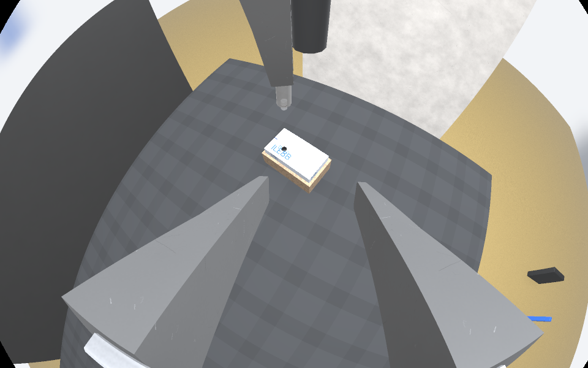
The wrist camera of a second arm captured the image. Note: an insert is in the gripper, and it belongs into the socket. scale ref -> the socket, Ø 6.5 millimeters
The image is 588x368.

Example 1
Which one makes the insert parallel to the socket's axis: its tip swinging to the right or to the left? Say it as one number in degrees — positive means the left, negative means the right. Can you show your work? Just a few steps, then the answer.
Tip at (284, 108)
20 mm back along its center line: (283, 92)
If it were straight, that would be at (282, 93)
The difference has a component of 1.5 px to the right
At about 1.14 px/mm, that's 1.5 / 1.14 = 1.3 mm
Its rear end leans asin(1.3 / 20) = 4° that way, so its tip points to the left
Answer: -4
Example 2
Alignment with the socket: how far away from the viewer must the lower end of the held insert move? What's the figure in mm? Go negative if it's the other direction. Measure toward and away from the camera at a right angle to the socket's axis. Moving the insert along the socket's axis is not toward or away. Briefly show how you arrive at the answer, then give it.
Tip at (284, 108), socket at (284, 148)
Gap along the axis ≈ 63.5 mm
Pushed straight in, it lands at (288, 144)
Its miss has a component of 3.9 px away from the viewer
Scale that way ≈ 0.7 px/mm
Offset = 3.9 / 0.7 = 5.6 mm
Answer: -5.6
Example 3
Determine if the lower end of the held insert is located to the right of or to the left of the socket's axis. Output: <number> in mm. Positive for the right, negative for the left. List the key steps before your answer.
Tip at (284, 108), socket at (284, 148)
Gap along the axis ≈ 63.5 mm
Pushed straight in, it lands at (288, 144)
Its miss has a component of 4.6 px to the right
Scale that way ≈ 0.84 px/mm
Offset = 4.6 / 0.84 = 5.5 mm
Answer: 5.5
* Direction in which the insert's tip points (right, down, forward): [-0.04, 0.43, 0.90]
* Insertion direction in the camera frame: [0.02, 0.37, 0.93]
